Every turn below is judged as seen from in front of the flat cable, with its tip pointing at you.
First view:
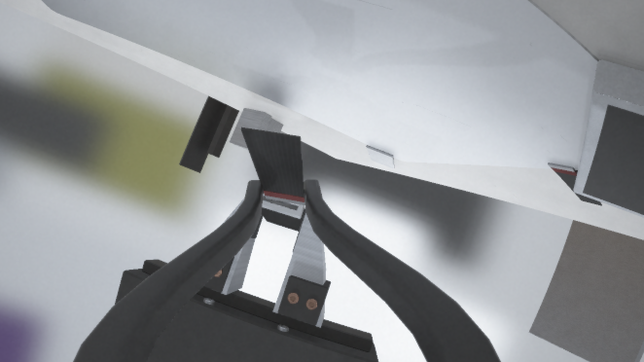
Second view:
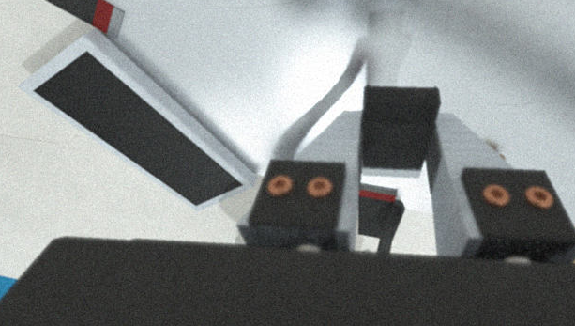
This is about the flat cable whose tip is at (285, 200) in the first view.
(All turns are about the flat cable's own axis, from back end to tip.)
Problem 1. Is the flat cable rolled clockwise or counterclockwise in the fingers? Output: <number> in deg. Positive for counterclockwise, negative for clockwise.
12
